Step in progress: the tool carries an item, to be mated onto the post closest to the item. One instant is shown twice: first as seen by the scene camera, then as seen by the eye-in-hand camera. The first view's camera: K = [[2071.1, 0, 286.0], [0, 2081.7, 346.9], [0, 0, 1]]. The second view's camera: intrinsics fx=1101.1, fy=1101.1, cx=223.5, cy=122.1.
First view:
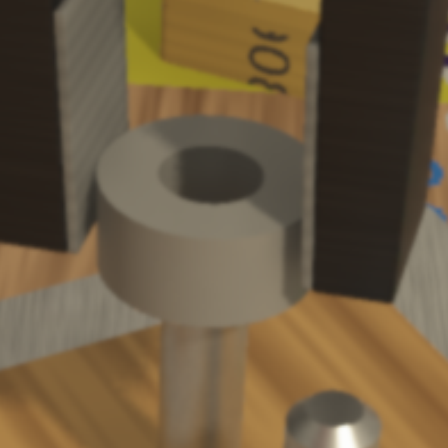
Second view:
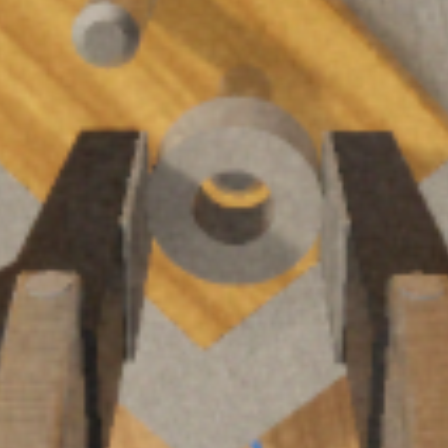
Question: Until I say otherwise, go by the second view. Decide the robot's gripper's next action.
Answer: It's lined up and straight, so push it straight on.
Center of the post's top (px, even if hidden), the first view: (207, 266)
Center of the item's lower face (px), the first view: (207, 262)
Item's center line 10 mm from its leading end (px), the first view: (210, 188)
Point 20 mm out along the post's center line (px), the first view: (214, 115)
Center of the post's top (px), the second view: (237, 171)
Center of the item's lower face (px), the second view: (237, 173)
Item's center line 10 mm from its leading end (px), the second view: (234, 202)
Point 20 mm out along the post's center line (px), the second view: (231, 233)
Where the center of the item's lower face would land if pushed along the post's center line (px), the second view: (237, 171)
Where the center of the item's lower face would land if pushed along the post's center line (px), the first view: (207, 266)

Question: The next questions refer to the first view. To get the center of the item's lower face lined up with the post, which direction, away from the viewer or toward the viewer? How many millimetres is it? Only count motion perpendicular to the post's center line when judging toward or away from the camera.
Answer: 0 mm
